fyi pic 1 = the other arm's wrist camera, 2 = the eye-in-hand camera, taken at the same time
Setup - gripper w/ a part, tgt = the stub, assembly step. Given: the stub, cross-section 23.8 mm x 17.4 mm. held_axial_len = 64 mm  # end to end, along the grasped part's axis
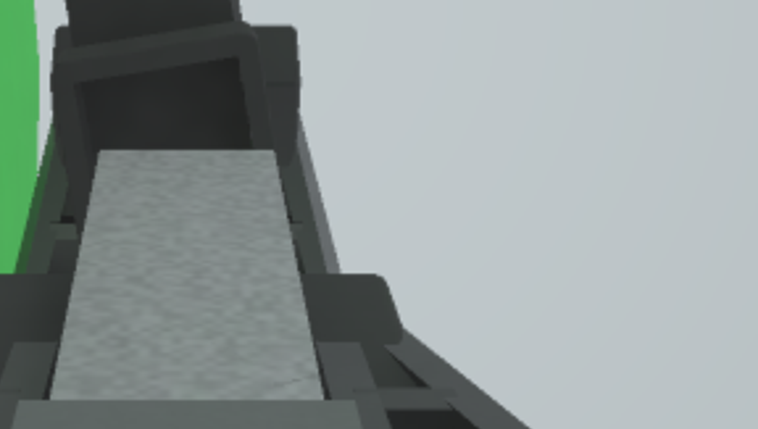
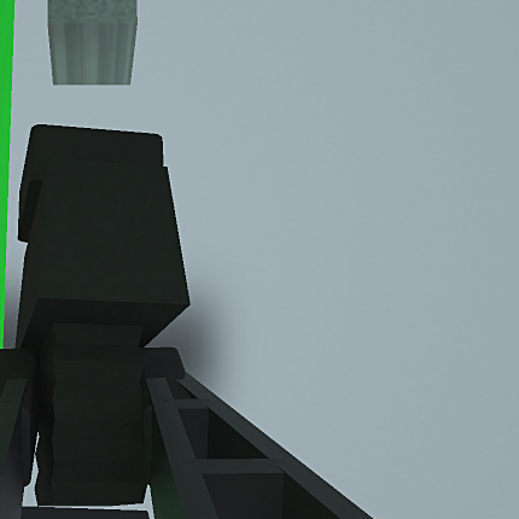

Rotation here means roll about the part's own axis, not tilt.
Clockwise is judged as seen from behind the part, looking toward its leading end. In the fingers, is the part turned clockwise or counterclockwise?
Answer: Clockwise

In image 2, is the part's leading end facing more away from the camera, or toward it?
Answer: Away

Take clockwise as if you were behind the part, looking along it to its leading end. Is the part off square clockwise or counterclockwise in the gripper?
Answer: Clockwise
